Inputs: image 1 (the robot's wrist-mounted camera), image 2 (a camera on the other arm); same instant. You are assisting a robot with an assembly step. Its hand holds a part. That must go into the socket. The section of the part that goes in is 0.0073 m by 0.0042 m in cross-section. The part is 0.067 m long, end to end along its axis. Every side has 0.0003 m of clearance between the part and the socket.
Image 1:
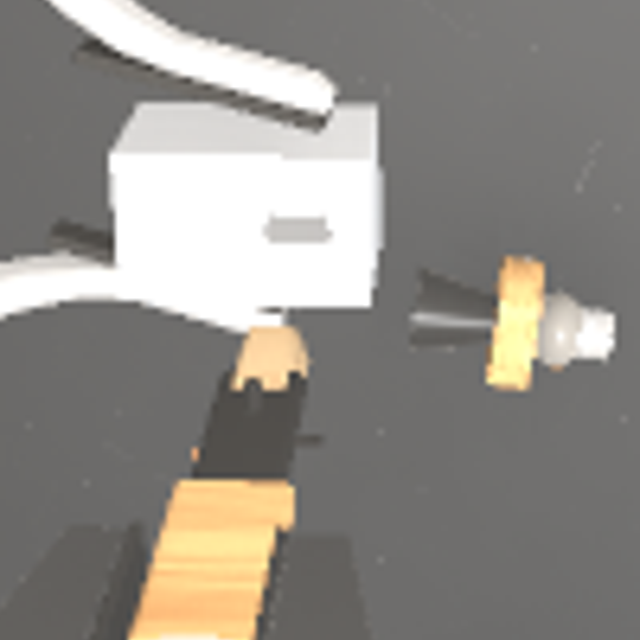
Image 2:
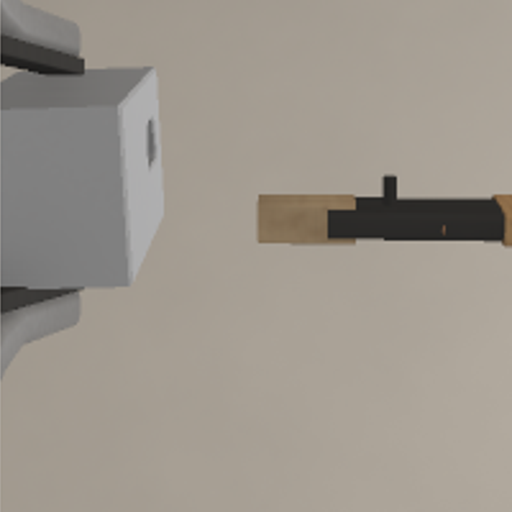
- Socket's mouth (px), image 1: x=296, y=223
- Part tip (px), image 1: x=273, y=344
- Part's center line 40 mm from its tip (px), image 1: x=208, y=605
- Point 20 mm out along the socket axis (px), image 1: x=271, y=311
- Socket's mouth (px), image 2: x=151, y=142
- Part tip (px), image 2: x=258, y=216
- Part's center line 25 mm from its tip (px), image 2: x=490, y=219
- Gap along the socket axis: 11.3 mm
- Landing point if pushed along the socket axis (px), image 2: x=154, y=219
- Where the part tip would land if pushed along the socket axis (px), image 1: x=286, y=292

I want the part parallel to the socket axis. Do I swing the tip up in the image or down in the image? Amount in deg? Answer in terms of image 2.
Down, 2.2°

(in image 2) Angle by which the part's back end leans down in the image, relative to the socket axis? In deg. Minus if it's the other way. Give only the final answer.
2.2

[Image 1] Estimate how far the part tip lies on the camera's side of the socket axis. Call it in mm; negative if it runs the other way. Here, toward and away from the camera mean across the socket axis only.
-8.4
